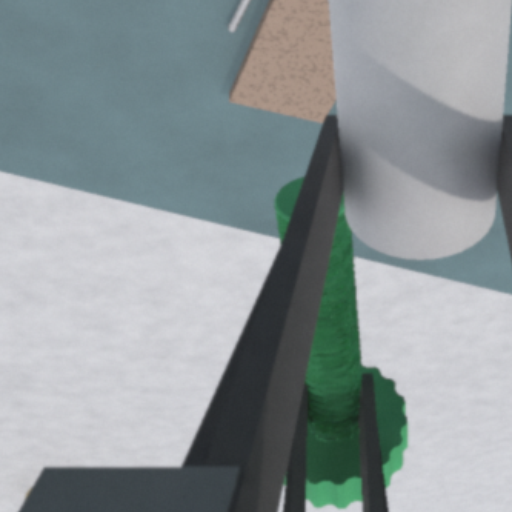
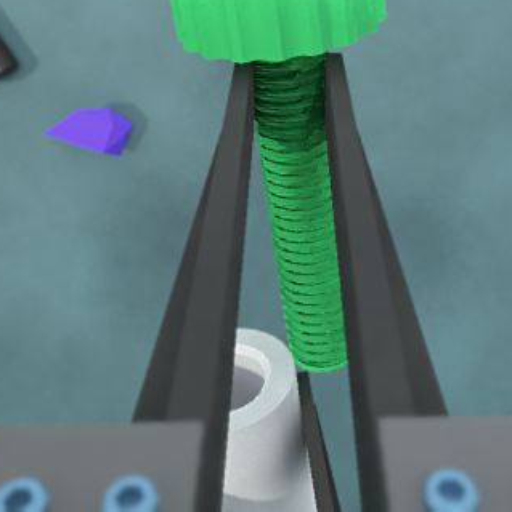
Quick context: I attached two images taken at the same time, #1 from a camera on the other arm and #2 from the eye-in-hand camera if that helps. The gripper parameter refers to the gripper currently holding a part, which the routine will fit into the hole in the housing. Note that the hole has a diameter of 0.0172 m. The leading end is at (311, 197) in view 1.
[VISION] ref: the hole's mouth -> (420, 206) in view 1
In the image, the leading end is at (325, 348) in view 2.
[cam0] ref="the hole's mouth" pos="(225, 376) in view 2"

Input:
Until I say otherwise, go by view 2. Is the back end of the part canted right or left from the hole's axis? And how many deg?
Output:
0.0 degrees
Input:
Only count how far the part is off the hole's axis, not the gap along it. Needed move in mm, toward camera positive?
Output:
2.4 mm
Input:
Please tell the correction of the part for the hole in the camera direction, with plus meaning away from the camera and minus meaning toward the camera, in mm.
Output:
-2.4 mm
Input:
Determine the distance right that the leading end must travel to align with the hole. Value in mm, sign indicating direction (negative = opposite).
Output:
-22.6
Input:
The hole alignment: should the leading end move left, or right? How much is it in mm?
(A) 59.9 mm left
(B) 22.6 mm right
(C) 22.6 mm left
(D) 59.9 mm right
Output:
C
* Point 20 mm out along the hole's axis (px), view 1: (420, 274)
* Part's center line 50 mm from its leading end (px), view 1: (328, 351)
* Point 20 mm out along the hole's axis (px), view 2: (210, 303)
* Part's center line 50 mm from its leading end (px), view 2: (299, 153)
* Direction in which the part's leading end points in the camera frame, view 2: [0.11, 0.91, 0.40]
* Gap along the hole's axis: 0.2 mm
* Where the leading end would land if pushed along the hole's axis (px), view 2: (325, 349)
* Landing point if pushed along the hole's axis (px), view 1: (311, 196)
